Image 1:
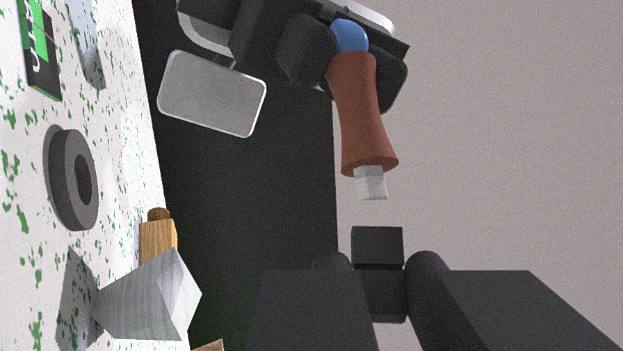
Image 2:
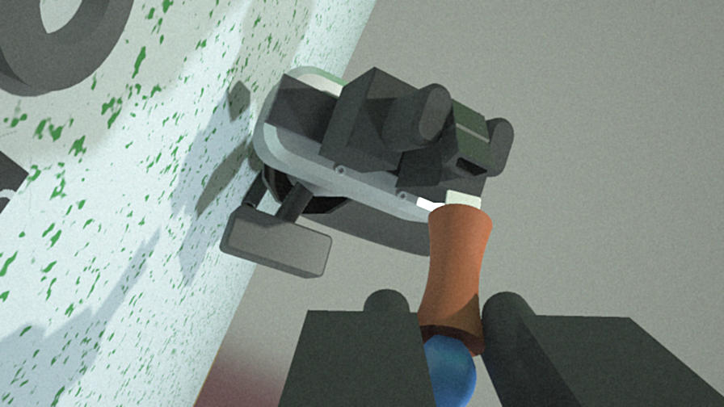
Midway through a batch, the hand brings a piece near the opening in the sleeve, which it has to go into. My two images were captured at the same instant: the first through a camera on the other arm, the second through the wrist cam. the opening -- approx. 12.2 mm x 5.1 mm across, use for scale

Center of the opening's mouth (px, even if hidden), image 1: [375, 230]
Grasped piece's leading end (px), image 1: [376, 198]
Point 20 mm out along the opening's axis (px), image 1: [373, 173]
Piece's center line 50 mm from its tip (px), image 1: [349, 65]
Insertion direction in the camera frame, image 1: [-0.03, 0.91, -0.41]
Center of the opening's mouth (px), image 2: [469, 168]
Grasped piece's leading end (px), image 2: [462, 197]
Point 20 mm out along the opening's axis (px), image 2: [477, 217]
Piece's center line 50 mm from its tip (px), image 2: [445, 343]
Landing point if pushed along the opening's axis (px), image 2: [459, 176]
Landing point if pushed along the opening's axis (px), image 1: [377, 225]
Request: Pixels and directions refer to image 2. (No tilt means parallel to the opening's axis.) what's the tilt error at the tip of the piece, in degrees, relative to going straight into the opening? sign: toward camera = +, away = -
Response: -3°
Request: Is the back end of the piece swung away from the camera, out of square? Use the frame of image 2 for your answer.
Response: No
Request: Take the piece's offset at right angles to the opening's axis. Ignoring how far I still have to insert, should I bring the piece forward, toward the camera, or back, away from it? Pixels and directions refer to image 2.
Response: I should bring it forward.
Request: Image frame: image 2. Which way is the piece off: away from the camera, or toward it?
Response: away
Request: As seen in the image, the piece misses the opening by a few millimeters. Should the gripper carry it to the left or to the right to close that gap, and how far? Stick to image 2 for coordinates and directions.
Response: To the right, 3 mm
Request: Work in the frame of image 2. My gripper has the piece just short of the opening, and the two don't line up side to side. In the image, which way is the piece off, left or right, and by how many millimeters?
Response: Left, 3 mm
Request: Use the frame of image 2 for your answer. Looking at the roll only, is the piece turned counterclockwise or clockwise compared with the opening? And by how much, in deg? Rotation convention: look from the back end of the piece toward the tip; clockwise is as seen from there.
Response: Counterclockwise, 24 degrees
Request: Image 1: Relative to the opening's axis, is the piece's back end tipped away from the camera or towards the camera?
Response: Towards
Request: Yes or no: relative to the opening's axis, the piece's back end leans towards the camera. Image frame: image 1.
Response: Yes
